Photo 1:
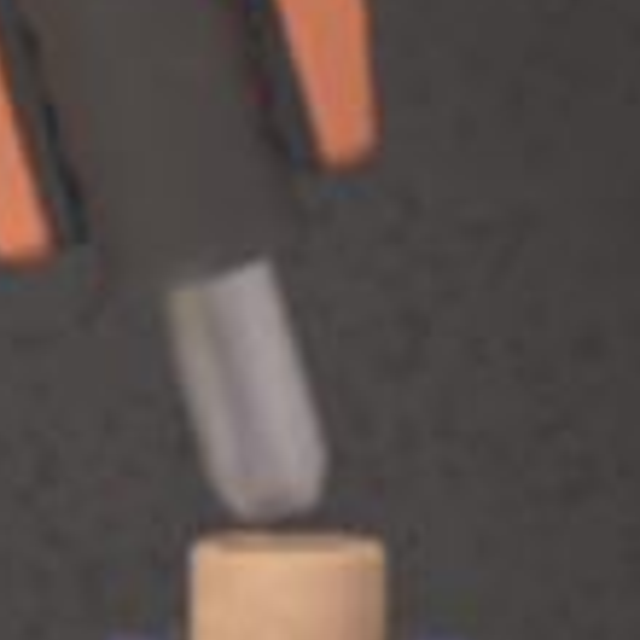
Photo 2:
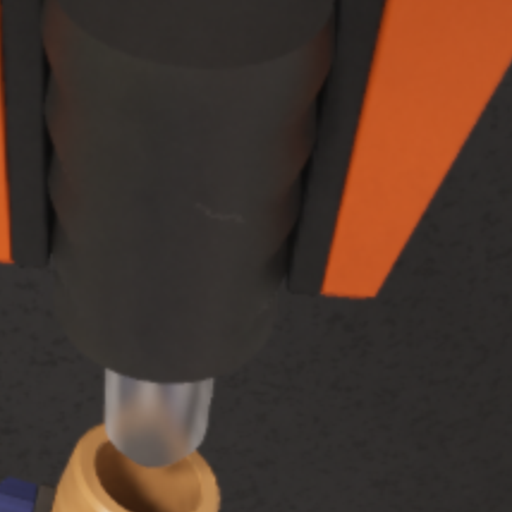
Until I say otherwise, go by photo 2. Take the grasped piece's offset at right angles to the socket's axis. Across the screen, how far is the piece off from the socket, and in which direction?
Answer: 0.9 mm to the left

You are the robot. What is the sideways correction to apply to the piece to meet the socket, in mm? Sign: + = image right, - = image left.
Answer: +0.9 mm

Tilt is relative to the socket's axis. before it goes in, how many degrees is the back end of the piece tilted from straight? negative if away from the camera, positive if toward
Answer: +16°

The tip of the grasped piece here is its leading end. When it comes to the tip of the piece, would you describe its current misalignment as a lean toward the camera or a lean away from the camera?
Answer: Away

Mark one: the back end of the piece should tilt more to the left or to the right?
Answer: right

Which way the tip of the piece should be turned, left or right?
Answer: It should be turned to the left.

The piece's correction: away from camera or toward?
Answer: Toward the camera.

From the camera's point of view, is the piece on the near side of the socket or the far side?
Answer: The far side.

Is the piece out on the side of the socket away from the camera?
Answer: Yes
